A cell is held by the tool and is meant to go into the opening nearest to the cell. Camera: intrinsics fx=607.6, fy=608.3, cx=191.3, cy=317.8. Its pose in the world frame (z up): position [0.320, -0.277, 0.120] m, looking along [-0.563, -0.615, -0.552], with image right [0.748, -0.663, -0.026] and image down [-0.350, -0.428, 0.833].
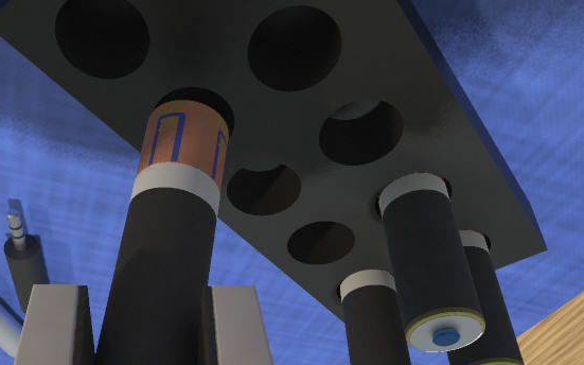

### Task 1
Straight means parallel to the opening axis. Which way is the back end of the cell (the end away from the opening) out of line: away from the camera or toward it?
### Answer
Away from the camera
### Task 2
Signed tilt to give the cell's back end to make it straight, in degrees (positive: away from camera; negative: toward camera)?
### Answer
-6°
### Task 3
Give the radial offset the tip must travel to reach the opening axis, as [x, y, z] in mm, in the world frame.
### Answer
[-4.9, -6.3, 0.0]
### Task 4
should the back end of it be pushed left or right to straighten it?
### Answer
right
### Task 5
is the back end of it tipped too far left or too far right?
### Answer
left
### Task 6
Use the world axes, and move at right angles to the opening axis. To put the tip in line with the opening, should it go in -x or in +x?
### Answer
-x
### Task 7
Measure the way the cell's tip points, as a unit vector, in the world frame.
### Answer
[0.15, 0.01, -0.99]
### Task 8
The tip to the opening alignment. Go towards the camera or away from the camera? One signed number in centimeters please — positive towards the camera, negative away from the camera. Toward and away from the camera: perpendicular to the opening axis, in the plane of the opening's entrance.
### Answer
-0.8
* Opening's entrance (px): (193, 123)
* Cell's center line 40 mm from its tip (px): (150, 334)
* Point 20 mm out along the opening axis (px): (190, 196)
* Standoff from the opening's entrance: 1.2 cm
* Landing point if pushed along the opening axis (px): (190, 87)
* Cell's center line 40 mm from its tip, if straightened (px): (179, 322)
